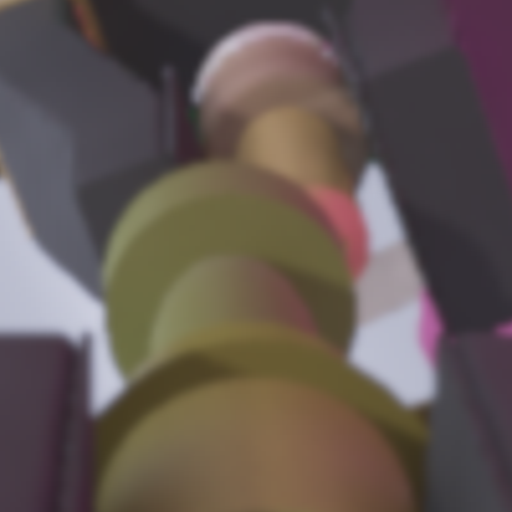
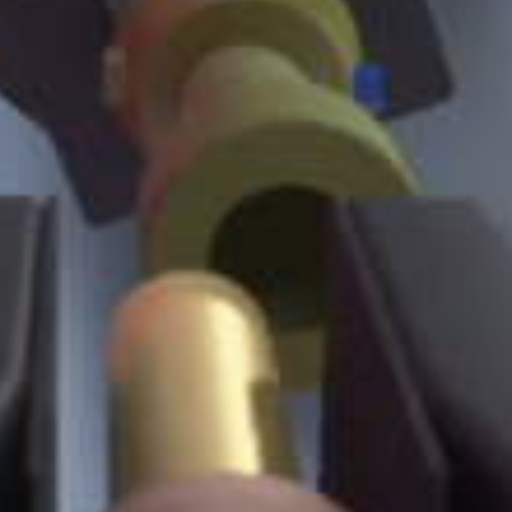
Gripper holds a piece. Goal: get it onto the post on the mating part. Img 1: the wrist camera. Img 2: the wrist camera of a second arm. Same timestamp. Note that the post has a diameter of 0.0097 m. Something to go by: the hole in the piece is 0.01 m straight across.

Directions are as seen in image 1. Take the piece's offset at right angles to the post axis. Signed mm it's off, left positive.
6.8 mm
